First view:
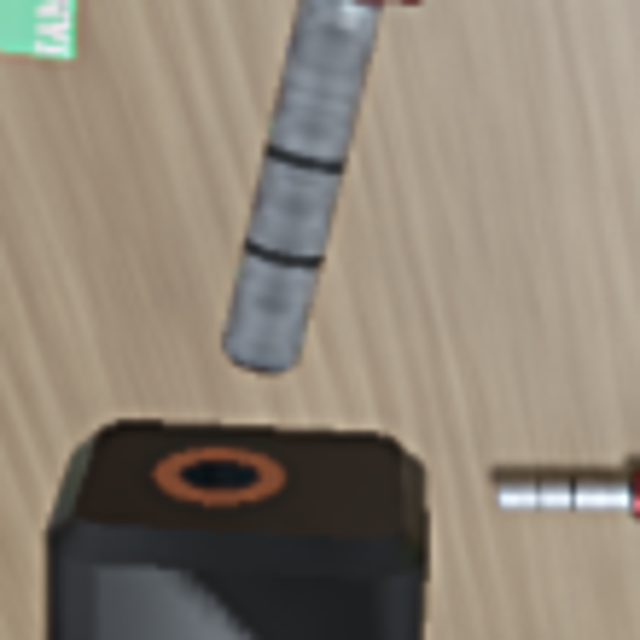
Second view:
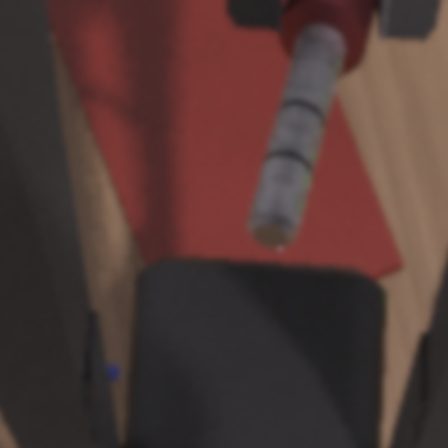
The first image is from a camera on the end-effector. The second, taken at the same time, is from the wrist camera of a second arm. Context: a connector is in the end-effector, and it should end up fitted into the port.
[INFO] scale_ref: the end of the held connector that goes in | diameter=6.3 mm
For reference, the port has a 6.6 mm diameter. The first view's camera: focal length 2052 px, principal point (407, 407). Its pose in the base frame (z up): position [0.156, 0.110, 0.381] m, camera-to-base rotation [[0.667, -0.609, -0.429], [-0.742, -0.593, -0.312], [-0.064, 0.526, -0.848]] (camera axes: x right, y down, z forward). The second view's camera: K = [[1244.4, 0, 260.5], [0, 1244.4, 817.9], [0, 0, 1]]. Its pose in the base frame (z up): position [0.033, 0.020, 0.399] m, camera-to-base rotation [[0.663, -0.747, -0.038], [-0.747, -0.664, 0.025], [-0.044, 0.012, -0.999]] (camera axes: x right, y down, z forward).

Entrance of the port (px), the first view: (219, 475)
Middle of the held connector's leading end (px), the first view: (257, 365)
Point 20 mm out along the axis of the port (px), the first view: (226, 235)
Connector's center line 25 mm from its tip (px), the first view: (330, 50)
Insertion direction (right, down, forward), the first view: [-0.06, 0.92, 0.38]
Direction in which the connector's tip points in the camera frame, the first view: [-0.24, 0.92, 0.30]
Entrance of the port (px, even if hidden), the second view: (244, 307)
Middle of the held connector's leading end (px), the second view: (270, 236)
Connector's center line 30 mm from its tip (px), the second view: (322, 40)
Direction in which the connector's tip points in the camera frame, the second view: [-0.23, 0.95, -0.23]
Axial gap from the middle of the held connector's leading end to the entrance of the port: 10 mm
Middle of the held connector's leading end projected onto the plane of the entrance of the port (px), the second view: (266, 308)
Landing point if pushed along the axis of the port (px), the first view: (253, 478)
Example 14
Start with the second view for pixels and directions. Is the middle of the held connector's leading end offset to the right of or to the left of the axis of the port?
Right
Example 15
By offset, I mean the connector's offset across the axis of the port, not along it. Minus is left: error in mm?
3 mm
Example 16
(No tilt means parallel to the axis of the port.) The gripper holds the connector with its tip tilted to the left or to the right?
The tip is tilted to the left.
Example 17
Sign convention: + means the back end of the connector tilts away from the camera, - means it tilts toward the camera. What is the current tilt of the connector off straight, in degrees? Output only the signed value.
+4.3
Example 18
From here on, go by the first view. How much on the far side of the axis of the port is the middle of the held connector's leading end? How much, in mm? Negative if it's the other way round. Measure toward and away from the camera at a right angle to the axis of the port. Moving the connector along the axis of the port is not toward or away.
0
